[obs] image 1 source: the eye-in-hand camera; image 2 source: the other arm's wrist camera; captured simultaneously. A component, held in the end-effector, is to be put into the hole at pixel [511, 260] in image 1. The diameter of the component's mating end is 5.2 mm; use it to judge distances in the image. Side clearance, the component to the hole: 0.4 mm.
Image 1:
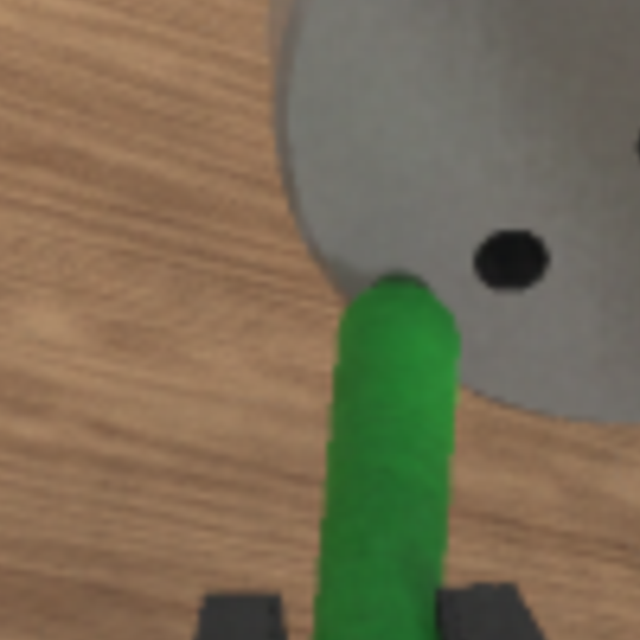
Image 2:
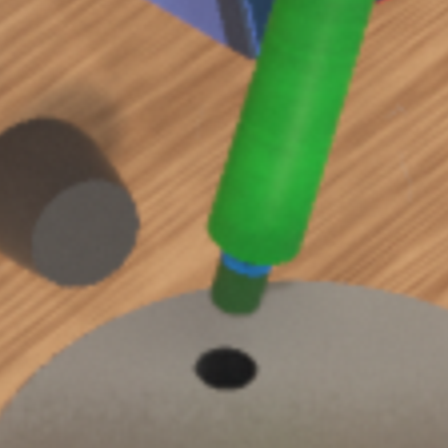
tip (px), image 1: (401, 300)
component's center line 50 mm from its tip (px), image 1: (377, 613)
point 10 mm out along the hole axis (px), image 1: (528, 329)
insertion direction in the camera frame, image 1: [0.07, -0.44, 0.89]
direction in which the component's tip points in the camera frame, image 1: [0.19, -0.28, 0.94]
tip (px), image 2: (234, 299)
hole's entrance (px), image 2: (226, 368)
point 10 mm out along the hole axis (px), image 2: (227, 287)
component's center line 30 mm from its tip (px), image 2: (312, 41)
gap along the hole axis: 0.7 mm
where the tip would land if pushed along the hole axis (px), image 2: (234, 304)
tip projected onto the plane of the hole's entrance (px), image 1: (400, 295)
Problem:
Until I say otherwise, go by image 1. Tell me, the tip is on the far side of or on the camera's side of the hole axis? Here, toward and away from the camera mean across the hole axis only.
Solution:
far side
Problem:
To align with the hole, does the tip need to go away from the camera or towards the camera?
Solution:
towards
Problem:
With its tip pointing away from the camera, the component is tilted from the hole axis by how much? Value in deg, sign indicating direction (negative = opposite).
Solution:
+11
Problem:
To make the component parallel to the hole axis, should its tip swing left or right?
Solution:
left
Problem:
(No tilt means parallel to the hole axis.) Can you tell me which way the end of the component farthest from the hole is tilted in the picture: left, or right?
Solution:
Left
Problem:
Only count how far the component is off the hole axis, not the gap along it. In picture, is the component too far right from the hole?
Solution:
No
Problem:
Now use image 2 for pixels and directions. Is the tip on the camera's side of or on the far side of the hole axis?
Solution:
far side
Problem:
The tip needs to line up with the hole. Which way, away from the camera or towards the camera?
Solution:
towards
